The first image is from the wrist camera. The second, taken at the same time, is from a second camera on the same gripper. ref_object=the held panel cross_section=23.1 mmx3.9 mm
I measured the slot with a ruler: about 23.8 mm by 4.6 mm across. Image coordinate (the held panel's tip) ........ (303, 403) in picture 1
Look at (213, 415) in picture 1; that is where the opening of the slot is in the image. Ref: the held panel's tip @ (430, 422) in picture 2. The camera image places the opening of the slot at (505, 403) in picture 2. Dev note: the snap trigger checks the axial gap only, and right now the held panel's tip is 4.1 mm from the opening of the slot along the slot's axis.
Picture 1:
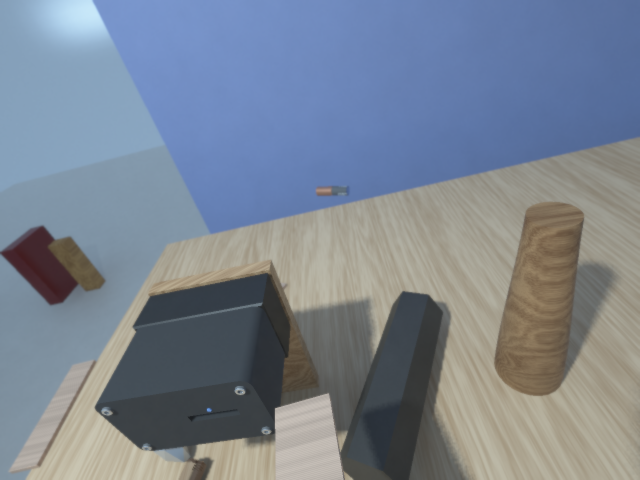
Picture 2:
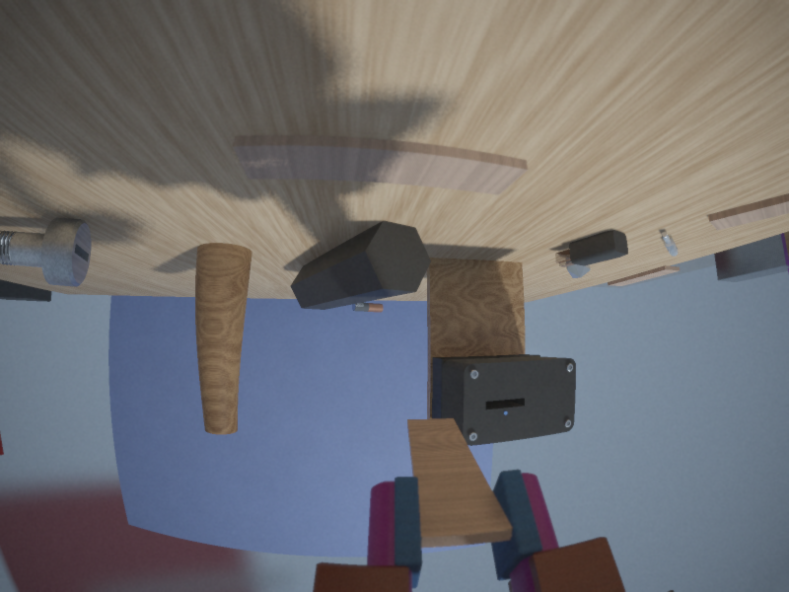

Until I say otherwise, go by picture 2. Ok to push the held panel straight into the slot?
No. Tilt the held panel's tail end 8 degrees right and 5 degrees up in the image, pivoting on its tip. Move the held panel 43.5 mm right and 6.0 mm up in the image. Then guide it straight in.
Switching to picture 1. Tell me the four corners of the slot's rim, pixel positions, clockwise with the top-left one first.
(187, 416), (236, 409), (240, 414), (191, 421)
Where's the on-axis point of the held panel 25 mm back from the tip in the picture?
(308, 466)
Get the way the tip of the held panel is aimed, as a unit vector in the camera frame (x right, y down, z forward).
[-0.12, -0.45, 0.88]
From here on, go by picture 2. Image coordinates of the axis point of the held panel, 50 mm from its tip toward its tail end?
(443, 465)
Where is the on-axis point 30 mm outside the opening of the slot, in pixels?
(533, 413)
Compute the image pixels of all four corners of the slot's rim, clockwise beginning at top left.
(485, 401), (524, 397), (524, 406), (485, 409)
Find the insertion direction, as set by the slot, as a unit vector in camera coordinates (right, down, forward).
[-0.13, 0.13, 0.98]
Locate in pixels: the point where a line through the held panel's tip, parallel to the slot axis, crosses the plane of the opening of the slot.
(428, 420)
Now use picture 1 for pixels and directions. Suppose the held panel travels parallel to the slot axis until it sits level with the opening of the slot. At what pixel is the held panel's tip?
(303, 394)
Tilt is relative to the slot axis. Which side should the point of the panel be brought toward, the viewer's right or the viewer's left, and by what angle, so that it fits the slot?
The viewer's right, 5°
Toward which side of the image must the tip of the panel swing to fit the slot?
Right
